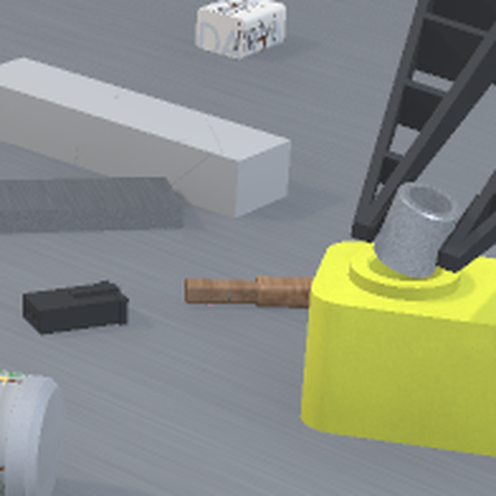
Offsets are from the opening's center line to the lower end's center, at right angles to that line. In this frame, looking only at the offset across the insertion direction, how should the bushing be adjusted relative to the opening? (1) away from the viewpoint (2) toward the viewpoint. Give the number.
1
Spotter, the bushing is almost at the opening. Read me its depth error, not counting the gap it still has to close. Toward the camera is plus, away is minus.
+27 mm
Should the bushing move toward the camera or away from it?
away
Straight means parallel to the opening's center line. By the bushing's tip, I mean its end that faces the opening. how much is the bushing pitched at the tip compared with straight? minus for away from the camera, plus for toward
-7.3°
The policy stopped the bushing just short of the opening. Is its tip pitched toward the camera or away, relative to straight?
Its tip is pitched away from the camera.
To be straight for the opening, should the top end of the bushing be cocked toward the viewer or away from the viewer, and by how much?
Away from the viewer, 7.3°
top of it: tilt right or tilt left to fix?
left
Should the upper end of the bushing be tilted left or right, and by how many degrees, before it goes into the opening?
Left, 16.3 degrees
